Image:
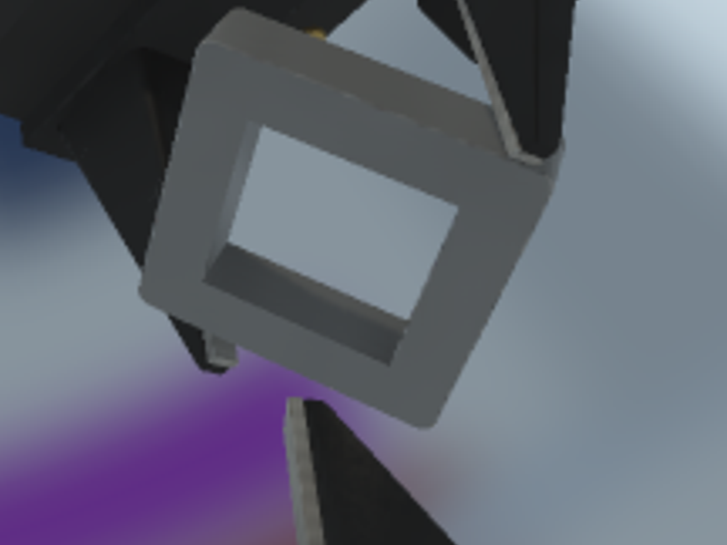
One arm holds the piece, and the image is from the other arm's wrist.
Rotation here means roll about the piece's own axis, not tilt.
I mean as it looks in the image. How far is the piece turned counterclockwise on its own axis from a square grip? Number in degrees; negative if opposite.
27.2
